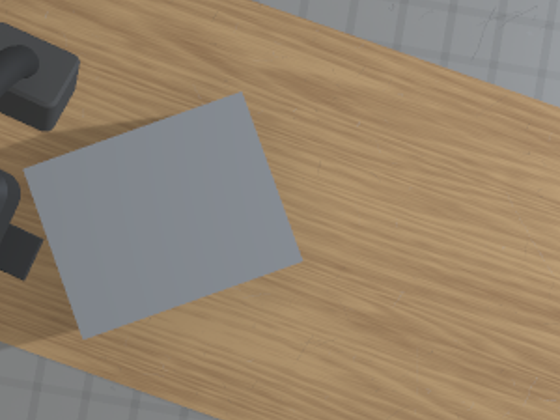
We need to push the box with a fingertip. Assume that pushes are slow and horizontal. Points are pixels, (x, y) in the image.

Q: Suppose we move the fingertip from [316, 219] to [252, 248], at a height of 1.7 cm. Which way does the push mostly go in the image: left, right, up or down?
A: left

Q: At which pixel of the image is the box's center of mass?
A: [162, 215]

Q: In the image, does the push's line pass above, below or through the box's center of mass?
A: Below it

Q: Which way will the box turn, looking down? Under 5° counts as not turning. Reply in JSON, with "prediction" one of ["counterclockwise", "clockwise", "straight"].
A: {"prediction": "clockwise"}
